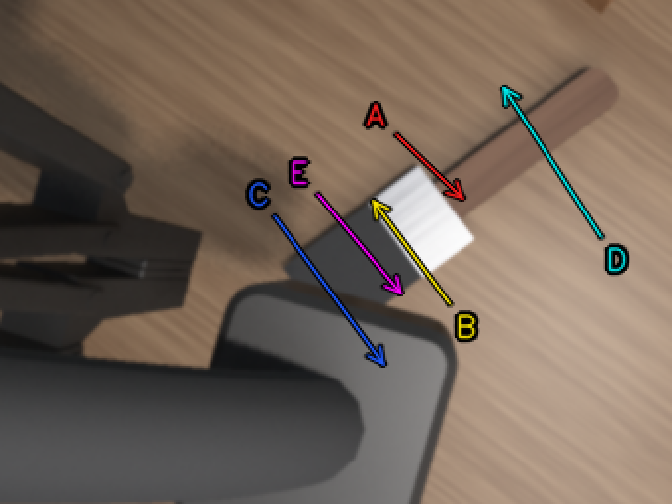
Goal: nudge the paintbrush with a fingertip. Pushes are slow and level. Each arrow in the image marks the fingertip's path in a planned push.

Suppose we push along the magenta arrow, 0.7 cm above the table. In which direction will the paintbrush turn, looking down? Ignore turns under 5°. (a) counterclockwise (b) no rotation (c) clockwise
a
